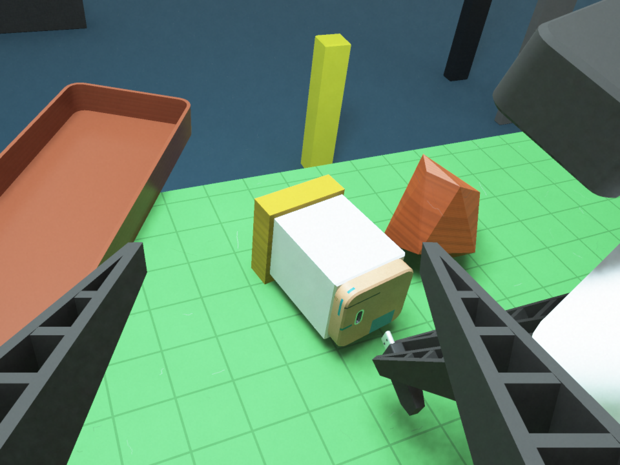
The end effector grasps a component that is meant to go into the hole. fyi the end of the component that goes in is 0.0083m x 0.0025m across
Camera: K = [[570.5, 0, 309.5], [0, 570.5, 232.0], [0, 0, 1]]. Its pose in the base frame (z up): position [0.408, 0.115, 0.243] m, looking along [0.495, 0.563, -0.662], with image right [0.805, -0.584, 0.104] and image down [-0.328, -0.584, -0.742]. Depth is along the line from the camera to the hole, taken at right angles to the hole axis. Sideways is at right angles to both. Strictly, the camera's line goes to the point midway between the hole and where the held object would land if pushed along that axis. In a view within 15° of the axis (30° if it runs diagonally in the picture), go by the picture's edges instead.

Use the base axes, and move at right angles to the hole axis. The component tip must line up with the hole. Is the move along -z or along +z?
-z
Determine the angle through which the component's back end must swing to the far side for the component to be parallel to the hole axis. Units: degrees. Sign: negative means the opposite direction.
-2
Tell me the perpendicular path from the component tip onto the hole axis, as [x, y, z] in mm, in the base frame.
[2.3, -0.1, -9.8]
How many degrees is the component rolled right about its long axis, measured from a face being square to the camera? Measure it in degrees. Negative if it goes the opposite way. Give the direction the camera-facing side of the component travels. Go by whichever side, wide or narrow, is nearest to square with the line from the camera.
27
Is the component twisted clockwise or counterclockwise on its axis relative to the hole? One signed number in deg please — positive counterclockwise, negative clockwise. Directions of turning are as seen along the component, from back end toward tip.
0
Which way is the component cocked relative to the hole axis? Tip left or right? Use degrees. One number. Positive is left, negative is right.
-19
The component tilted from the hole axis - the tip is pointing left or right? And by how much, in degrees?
Right, 19°
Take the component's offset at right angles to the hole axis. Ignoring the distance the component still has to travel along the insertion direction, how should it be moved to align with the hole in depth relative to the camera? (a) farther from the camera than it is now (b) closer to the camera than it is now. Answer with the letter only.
a
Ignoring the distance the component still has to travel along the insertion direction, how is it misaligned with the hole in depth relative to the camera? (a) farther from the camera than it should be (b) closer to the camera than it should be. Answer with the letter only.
b
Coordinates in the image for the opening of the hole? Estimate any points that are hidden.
(359, 317)
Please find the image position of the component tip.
(385, 334)
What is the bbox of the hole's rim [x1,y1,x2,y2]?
[355, 311, 362, 323]
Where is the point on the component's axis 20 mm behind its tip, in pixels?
(402, 375)
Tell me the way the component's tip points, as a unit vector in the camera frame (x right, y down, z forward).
[-0.30, -0.80, 0.52]
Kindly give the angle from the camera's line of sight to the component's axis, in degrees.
71°
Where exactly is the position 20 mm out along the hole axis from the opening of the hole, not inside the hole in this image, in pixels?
(385, 346)
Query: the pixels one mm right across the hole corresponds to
2.0
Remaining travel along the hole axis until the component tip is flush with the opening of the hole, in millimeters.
19.9 mm
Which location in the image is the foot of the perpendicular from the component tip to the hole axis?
(385, 345)
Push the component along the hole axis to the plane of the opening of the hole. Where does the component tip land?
(358, 305)
